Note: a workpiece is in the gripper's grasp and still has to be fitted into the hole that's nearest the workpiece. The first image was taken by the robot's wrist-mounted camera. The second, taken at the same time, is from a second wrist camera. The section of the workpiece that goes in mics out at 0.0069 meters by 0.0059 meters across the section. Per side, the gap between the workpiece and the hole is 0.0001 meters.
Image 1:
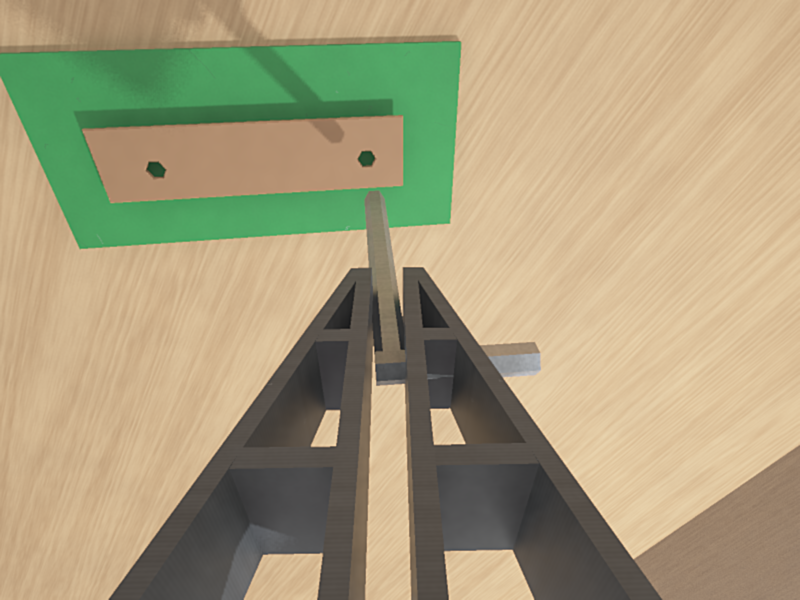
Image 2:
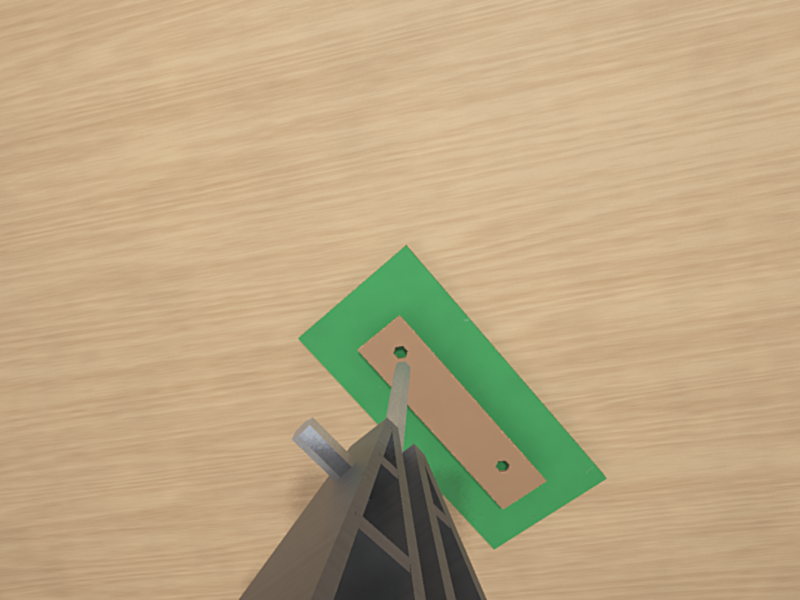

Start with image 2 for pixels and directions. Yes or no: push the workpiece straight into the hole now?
No. Swing the workpiece's back end 2° left, pivoting on its tip. Move the workpiece 2 mm left and 4 mm away from the camera. Then slide it straight in.
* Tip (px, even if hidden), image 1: (374, 198)
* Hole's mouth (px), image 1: (366, 159)
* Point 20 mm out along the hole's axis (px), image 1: (371, 178)
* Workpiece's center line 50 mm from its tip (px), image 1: (383, 278)
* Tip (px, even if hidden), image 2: (402, 367)
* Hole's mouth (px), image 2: (400, 352)
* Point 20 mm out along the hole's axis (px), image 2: (396, 369)
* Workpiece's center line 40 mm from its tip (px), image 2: (395, 418)
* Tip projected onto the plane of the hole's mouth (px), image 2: (407, 346)
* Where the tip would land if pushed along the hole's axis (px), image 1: (368, 170)
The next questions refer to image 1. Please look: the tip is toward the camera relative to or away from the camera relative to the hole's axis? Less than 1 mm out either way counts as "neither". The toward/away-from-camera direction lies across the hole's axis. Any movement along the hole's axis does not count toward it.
Away
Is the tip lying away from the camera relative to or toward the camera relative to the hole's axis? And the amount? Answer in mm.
Away, 5 mm
